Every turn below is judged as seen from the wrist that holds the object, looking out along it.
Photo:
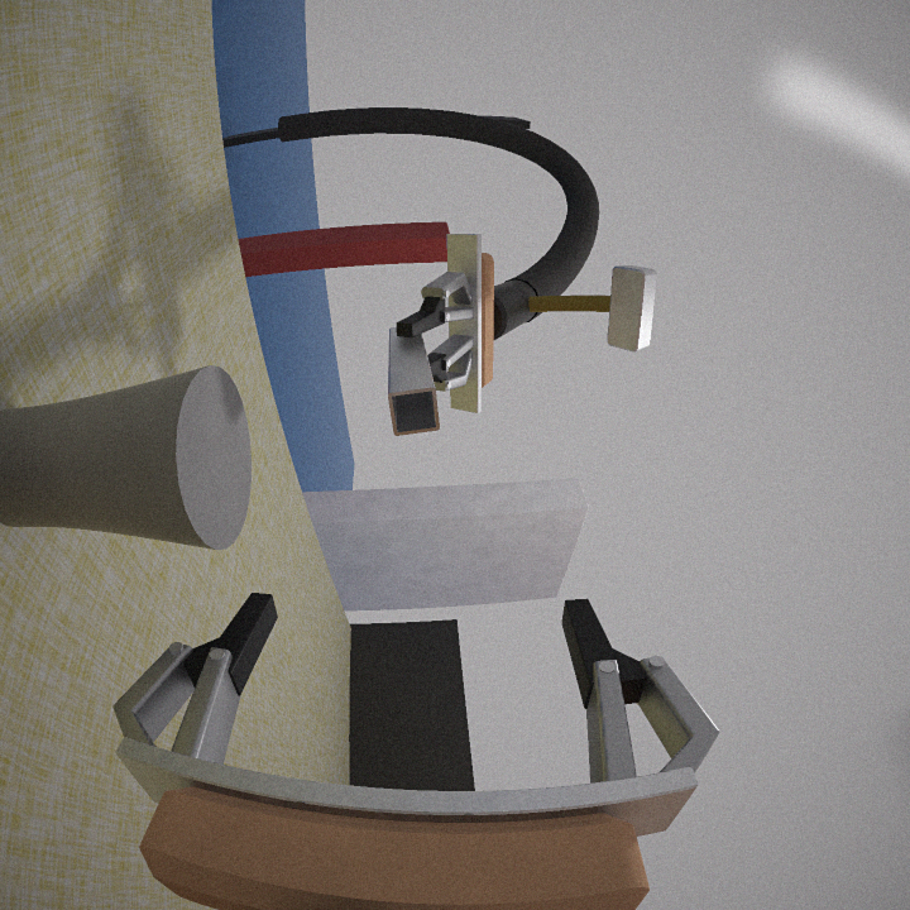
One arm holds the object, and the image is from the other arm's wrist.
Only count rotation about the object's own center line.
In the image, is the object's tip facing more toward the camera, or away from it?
Toward

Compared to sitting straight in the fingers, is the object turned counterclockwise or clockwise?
Clockwise
